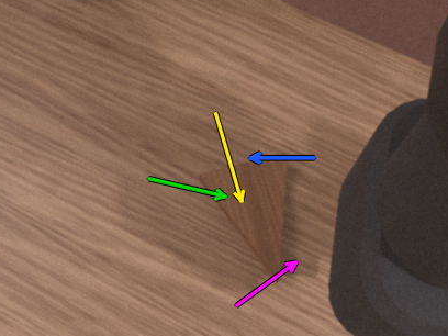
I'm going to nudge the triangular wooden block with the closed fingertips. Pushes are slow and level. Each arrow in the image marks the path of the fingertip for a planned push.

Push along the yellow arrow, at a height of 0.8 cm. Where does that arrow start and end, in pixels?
From (215, 113) to (241, 200)

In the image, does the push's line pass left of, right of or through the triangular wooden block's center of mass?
Left of it

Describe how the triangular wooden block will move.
It slides, and turns counterclockwise by about 10° (seen from above).
